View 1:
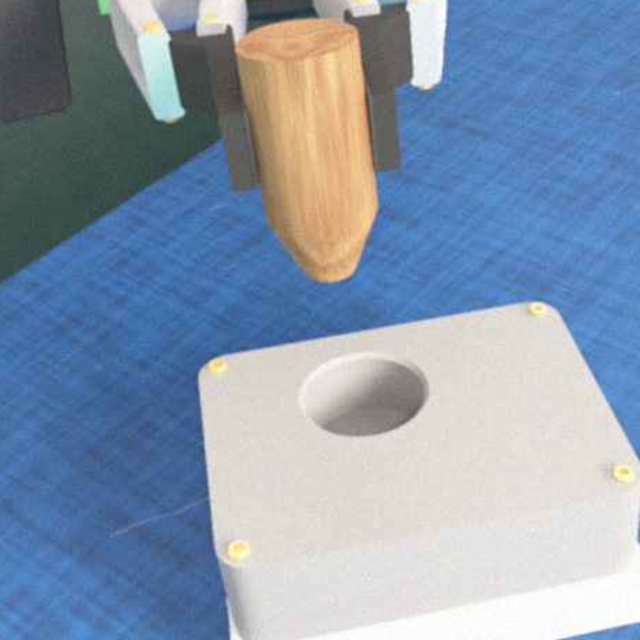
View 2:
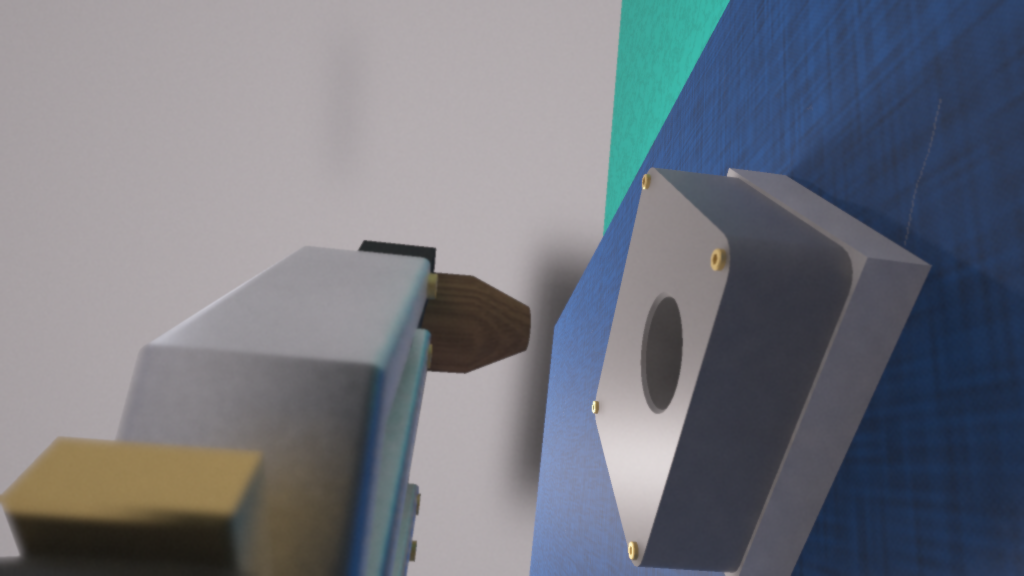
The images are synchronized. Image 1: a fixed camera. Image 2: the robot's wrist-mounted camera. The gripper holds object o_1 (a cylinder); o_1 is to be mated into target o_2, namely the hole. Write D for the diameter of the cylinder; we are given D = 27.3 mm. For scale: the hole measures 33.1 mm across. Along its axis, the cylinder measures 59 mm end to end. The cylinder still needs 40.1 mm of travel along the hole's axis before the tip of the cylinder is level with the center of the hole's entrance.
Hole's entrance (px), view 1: [363, 392]
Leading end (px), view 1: [330, 269]
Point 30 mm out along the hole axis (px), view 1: [353, 303]
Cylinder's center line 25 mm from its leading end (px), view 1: [317, 178]
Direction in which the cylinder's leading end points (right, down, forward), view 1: [0.09, 0.82, 0.56]
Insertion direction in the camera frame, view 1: [0.06, 0.79, 0.61]
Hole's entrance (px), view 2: [659, 352]
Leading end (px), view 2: [526, 328]
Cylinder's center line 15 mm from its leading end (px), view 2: [473, 324]
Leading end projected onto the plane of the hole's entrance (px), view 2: [665, 341]
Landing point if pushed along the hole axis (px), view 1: [345, 391]

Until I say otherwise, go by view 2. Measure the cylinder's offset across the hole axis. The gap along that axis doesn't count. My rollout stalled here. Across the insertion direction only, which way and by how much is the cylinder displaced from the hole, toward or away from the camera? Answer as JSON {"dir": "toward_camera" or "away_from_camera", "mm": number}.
{"dir": "toward_camera", "mm": 4.0}

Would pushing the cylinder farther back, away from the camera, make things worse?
No

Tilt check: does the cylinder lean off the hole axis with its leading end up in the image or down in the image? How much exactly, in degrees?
1 degree up

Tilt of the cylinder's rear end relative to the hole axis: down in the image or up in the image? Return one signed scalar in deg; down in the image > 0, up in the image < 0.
+1

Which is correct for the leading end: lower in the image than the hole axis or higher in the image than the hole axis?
Higher

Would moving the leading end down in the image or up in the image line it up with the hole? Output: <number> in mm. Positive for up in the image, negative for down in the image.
-3.1

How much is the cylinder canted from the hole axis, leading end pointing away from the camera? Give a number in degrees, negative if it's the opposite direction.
+4
